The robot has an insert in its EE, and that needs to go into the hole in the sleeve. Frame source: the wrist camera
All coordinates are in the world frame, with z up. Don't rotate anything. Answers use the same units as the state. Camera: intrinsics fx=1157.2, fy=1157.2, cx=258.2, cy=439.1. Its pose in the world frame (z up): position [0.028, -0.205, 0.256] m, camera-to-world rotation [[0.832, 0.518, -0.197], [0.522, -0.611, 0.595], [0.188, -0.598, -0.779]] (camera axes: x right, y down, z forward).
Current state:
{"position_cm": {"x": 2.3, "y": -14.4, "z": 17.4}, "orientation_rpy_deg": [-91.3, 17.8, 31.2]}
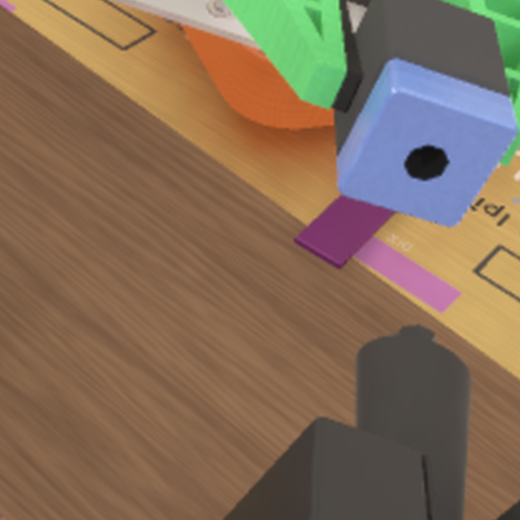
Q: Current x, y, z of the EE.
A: {"x": 2.3, "y": -14.4, "z": 17.4}

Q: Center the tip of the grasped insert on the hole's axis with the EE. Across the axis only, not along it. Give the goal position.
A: {"x": 2.6, "y": -14.2, "z": 17.4}
